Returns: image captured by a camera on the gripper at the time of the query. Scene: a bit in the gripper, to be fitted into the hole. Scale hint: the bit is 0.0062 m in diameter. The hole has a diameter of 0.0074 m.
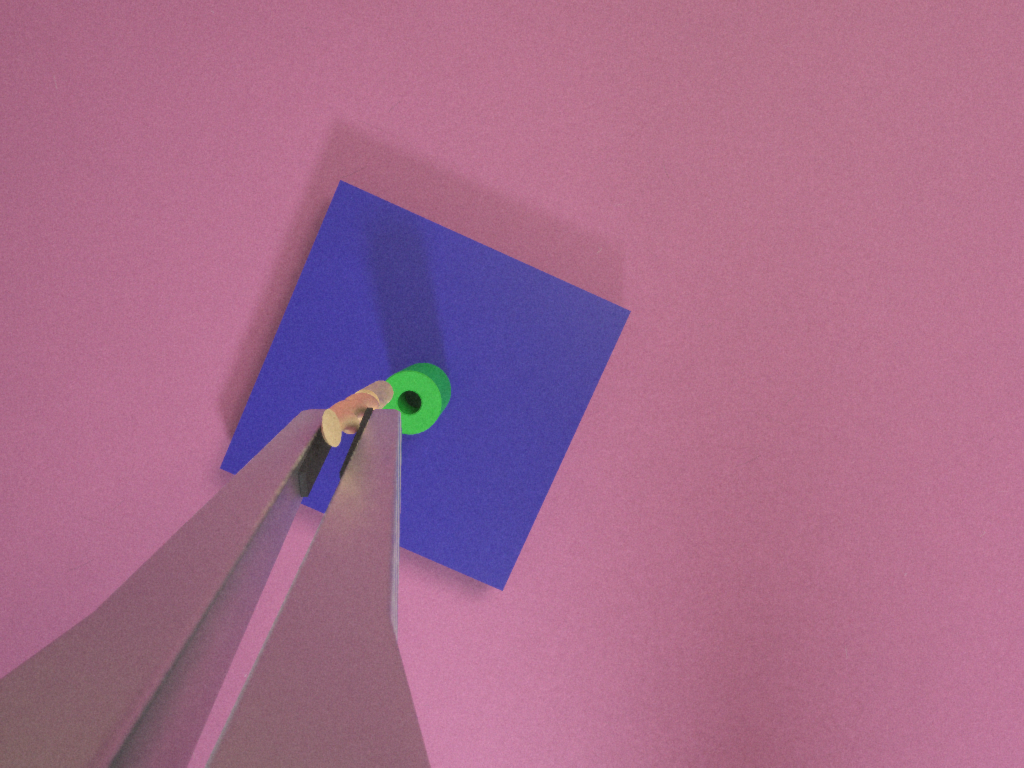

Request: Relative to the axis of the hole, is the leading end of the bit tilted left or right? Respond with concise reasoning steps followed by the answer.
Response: Leading end at (381, 392)
50 mm back along its center line: (352, 412)
If it were straight, that would be at (336, 419)
The difference has a component of 16.8 px right
At about 5.31 px/mm, that's 16.8 / 5.31 = 3.2 mm
Its rear end leans asin(3.2 / 50) = 4° that way, so its leading end points left
=> Left
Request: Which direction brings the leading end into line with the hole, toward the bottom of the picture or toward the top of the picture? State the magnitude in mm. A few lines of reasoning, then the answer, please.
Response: Leading end at (381, 392), hole at (409, 402)
Gap along the axis ≈ 42.4 mm
Pushed straight in, it lands at (404, 378)
Its miss has a component of 24.2 px toward the top of the picture
Scale that way ≈ 3.22 px/mm
Offset = 24.2 / 3.22 = 7.5 mm
=> 7.5 mm down
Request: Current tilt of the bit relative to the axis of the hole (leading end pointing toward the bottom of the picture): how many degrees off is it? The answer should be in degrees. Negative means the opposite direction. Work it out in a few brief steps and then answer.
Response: Leading end at (381, 392)
50 mm back along its center line: (352, 412)
If it were straight, that would be at (336, 419)
The difference has a component of 6.5 px toward the top of the picture
At about 5.27 px/mm, that's 6.5 / 5.27 = 1.2 mm
Its rear end leans asin(1.2 / 50) = 1° that way, so its leading end points toward the bottom of the picture
=> +1
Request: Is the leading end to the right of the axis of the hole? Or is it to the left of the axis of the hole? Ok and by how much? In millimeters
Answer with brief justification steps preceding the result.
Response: Leading end at (381, 392), hole at (409, 402)
Gap along the axis ≈ 42.4 mm
Pushed straight in, it lands at (404, 378)
Its miss has a component of 4.3 px left
Scale that way ≈ 3.23 px/mm
Offset = 4.3 / 3.23 = 1.3 mm
=> 1.3 mm left
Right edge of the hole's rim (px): (421, 402)
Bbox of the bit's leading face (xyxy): [371, 382, 391, 402]
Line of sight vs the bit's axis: 7 degrees
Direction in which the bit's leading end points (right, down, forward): [-0.06, -0.07, 1.00]
